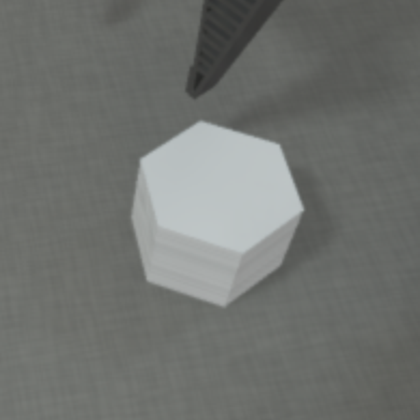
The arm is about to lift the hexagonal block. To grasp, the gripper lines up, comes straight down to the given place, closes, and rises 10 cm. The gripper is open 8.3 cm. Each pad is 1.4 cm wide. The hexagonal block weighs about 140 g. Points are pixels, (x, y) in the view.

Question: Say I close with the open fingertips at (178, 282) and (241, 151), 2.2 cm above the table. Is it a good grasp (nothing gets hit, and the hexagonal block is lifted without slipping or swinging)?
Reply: Yes.
